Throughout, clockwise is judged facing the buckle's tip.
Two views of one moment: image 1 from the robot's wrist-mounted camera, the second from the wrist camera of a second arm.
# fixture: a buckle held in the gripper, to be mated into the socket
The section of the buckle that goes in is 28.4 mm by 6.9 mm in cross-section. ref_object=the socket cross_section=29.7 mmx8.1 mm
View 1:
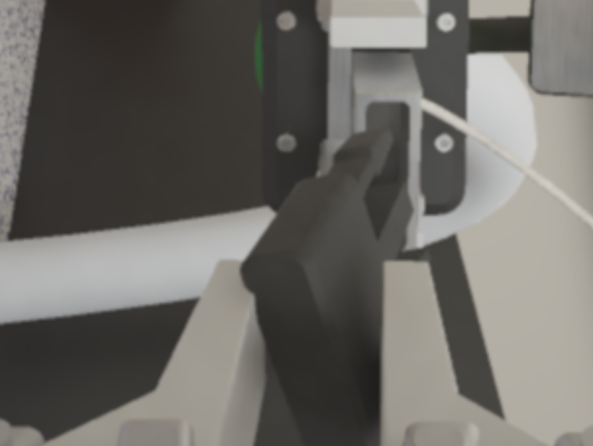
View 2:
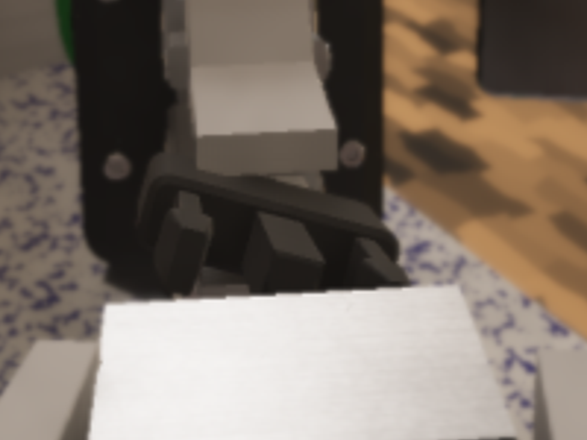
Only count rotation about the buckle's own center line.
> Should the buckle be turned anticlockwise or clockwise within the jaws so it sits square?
Anticlockwise
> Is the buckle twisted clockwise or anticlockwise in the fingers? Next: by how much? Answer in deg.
18° clockwise
